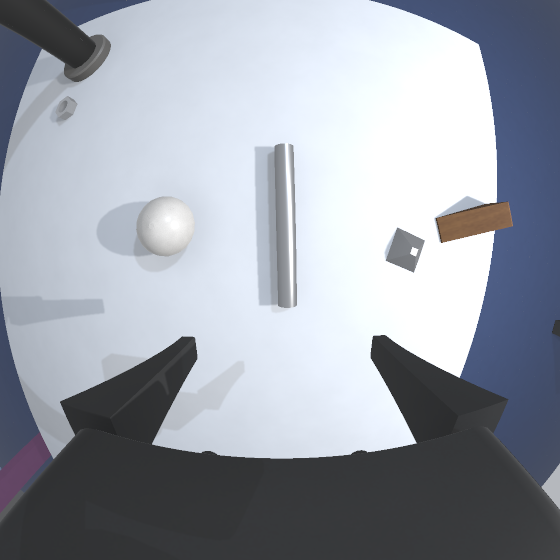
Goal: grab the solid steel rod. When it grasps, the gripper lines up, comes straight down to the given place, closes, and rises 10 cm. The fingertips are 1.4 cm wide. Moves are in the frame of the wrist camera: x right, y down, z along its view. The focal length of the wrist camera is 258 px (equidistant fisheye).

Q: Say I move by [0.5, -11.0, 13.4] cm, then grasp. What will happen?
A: It's held firmly, and lifts cleanly.

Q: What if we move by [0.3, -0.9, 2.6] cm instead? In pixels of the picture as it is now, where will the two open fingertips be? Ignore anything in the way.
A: [212, 323] and [362, 322]

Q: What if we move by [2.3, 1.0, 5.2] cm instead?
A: [249, 344] and [376, 341]

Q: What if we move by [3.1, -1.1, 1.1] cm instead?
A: [254, 326] and [412, 321]

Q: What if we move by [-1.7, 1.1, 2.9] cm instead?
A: [186, 351] and [330, 353]

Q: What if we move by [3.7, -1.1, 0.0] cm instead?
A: [264, 328] and [430, 322]

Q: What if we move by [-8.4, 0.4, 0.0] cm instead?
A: [83, 341] and [215, 354]

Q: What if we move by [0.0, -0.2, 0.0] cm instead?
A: [196, 344] and [371, 343]

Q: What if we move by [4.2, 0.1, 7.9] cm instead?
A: [275, 325] and [385, 322]
